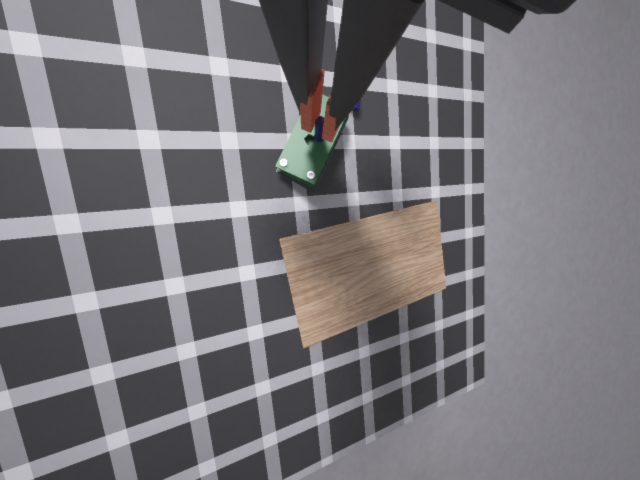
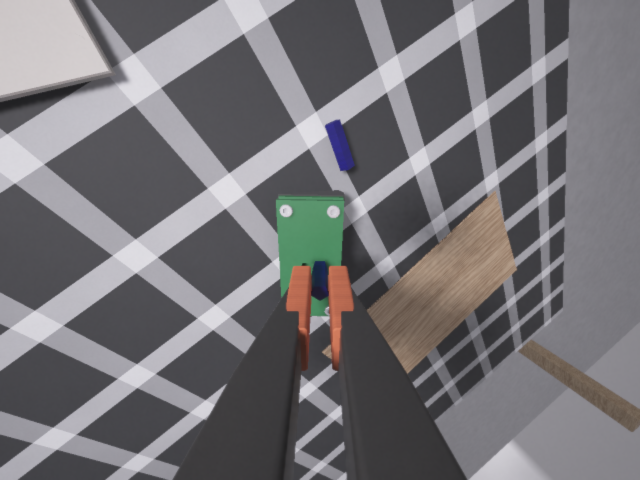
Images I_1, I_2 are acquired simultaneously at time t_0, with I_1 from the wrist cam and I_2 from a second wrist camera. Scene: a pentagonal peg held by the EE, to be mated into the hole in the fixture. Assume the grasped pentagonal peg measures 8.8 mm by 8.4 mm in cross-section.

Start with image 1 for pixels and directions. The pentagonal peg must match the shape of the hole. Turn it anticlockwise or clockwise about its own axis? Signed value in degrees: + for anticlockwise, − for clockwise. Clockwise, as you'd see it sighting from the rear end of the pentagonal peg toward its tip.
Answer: -1

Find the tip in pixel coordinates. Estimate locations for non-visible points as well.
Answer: (319, 137)

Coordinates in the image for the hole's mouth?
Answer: (310, 139)

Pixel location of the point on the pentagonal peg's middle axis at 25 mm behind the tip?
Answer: (321, 122)

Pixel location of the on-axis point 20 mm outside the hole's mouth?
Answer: (309, 127)

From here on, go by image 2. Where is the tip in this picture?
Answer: (320, 266)

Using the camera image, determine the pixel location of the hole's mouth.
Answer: (307, 269)

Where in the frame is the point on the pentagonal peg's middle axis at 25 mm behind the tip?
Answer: (320, 291)

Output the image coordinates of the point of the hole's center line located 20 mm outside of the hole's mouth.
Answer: (305, 288)

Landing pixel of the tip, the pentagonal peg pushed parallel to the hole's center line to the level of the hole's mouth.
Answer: (320, 264)

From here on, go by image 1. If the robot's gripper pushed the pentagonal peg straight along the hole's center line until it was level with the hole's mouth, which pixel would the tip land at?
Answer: (319, 139)

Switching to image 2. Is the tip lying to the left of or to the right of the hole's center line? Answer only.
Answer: Right

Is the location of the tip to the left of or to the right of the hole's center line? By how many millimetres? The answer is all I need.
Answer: Right, 6.8 mm
